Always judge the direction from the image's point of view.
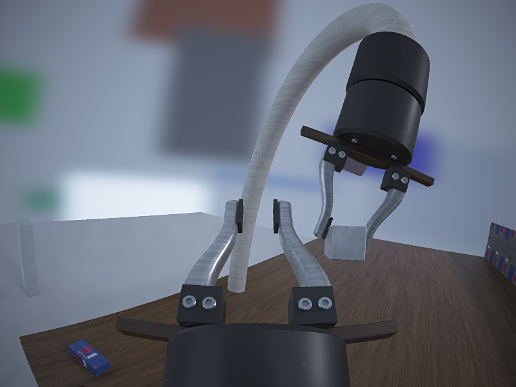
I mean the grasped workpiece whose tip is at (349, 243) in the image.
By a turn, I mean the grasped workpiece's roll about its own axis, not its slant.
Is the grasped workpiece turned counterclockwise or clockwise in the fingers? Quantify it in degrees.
counterclockwise, 18.0°
